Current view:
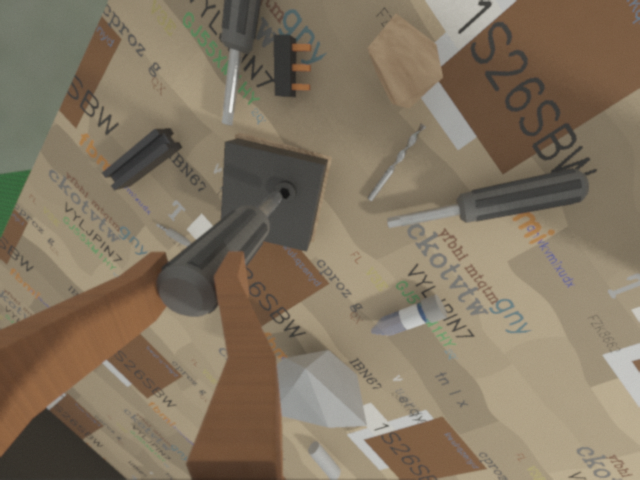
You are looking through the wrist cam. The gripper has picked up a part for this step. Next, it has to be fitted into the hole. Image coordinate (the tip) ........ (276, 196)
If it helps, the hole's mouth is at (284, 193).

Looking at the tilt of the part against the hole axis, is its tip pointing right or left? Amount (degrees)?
0°
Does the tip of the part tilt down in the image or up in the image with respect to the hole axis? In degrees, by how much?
0°
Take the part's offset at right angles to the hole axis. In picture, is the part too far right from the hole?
No
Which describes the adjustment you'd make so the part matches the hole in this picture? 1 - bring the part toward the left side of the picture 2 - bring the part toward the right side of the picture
2
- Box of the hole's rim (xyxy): [278, 187, 290, 199]
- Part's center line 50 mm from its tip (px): (253, 221)
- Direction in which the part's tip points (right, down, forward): [0.13, -0.43, 0.90]
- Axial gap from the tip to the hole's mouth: 7.2 mm
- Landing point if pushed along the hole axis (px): (279, 194)
